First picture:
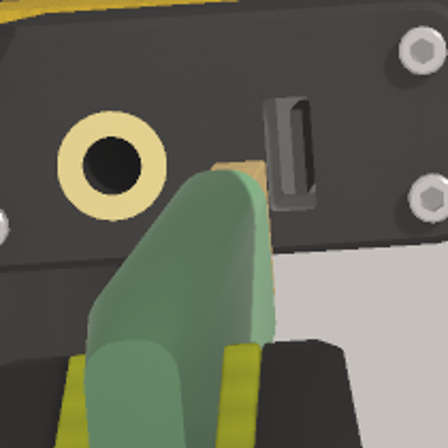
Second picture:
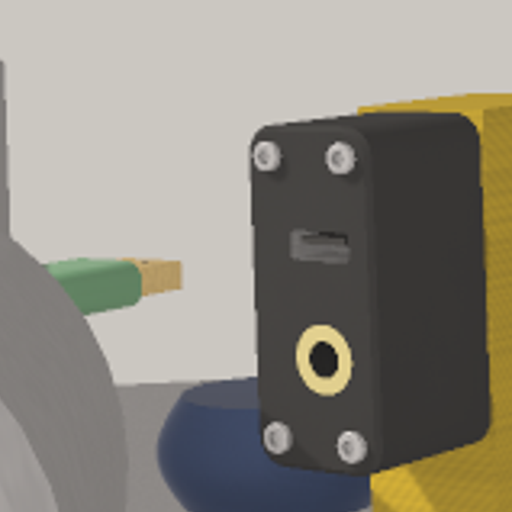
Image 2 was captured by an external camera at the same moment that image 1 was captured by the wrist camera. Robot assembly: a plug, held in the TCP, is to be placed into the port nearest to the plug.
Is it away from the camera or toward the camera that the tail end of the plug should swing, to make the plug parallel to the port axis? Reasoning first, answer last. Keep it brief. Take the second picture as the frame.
If it were straight, the plug would be seen about 42° from end-on
It's seen about 40° from end-on
Its tail end leans 42 - 40 = 2° toward the camera, so its tip points away from the camera
Answer: away

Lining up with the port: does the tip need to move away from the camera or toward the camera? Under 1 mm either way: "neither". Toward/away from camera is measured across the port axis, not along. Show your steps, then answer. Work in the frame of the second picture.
Tip at (153,273), port at (319,246)
Gap along the axis ≈ 44.4 mm
Pushed straight in, it lands at (321,242)
Its miss has a component of 2.6 px toward the camera
Scale that way ≈ 4.44 px/mm
Offset = 2.6 / 4.44 = 0.6 mm
Answer: neither
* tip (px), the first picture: (244,229)
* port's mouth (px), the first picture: (289,154)
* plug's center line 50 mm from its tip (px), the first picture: (141,431)
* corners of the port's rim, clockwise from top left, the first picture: (262,99), (309,96), (316,208), (270,211)
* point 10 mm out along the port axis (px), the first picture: (279,167)
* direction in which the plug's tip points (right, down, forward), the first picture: [-0.03, -0.08, 1.00]
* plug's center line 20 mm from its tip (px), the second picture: (73,287)
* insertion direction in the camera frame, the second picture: [0.65, -0.01, 0.76]
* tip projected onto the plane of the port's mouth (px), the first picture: (297,157)
